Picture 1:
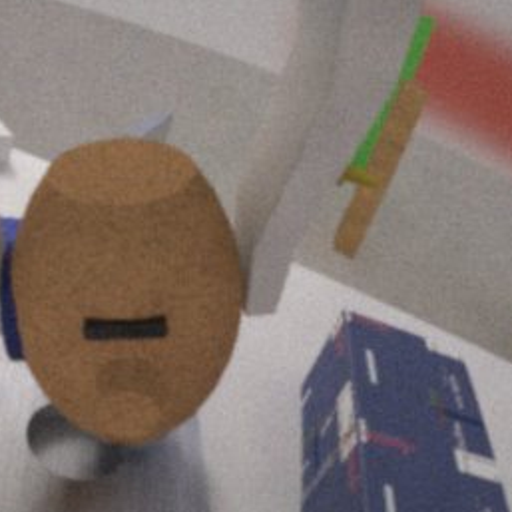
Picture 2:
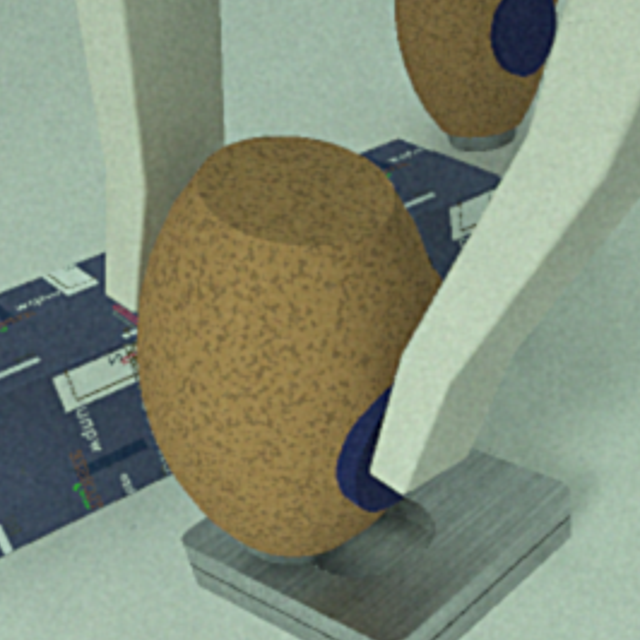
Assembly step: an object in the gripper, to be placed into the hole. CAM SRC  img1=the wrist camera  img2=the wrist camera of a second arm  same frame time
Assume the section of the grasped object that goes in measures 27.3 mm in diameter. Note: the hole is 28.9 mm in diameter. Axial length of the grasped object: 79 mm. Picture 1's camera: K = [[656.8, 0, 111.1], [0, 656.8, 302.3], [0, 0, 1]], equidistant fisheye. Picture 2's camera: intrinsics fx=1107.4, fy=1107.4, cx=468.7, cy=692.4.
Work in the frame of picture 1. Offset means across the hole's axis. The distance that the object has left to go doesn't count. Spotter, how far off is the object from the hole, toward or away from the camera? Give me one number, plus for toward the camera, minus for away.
-12 mm

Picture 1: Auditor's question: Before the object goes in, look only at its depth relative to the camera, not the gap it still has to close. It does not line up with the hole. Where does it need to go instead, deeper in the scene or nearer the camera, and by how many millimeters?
Nearer the camera, 12 mm

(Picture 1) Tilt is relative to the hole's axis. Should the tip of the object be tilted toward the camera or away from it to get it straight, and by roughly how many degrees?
Toward the camera, 6°

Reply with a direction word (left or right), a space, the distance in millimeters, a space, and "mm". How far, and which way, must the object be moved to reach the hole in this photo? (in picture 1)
left 12 mm

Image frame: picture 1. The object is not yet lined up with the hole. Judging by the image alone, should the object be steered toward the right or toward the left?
Toward the left

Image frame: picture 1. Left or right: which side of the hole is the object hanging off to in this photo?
right

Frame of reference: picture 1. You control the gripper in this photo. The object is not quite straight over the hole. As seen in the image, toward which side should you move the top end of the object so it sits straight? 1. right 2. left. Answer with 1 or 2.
1

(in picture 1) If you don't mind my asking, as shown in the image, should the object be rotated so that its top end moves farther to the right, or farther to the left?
Its top end should move 15° farther to the right.
